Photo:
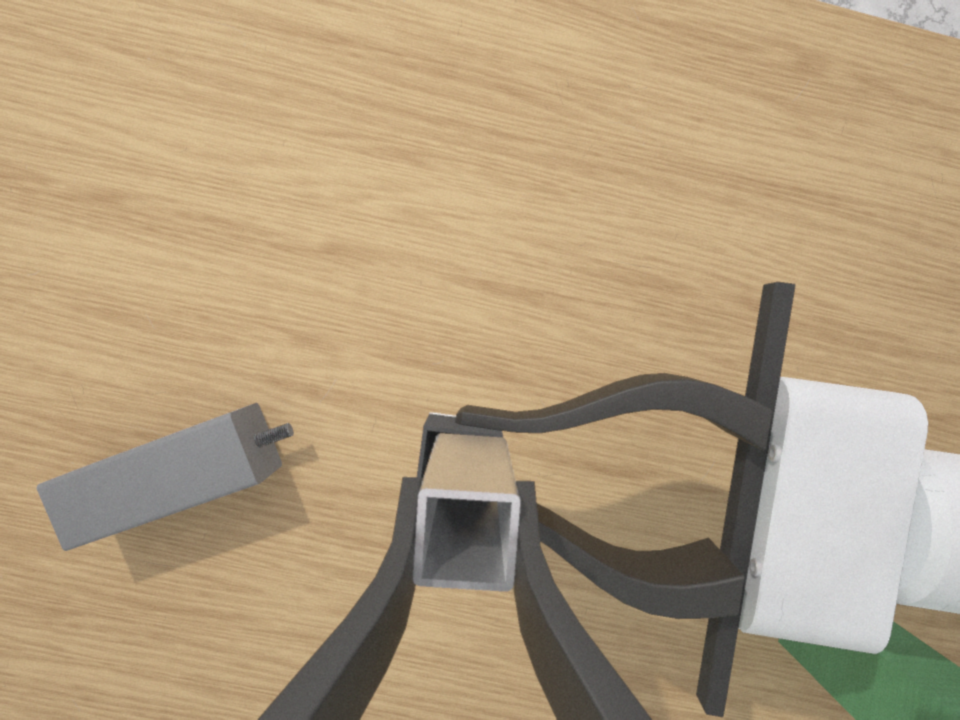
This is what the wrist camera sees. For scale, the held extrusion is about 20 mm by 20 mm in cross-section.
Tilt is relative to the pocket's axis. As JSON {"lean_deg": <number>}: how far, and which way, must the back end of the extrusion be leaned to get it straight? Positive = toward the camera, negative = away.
{"lean_deg": 1.8}
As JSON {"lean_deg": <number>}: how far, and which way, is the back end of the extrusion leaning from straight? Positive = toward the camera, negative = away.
{"lean_deg": -1.8}
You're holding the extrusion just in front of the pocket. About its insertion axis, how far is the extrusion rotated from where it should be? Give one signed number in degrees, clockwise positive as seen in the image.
-3.7°
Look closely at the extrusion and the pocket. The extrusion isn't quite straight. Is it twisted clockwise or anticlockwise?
anticlockwise
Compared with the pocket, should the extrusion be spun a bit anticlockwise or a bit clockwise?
clockwise
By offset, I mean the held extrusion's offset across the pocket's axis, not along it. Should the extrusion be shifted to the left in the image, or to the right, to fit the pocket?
It should be shifted to the left.
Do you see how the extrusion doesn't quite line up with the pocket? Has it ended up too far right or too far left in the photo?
It's ended up too far right.
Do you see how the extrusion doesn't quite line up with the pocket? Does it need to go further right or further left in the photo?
It needs to go further left.
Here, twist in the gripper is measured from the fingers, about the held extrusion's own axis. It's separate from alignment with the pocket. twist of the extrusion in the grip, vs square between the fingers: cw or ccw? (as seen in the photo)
cw
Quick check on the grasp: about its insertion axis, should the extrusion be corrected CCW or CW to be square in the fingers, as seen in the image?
CCW
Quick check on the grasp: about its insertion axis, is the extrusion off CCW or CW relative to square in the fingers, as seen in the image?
CW
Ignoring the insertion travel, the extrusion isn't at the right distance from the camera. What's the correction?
Move it farther from the camera.
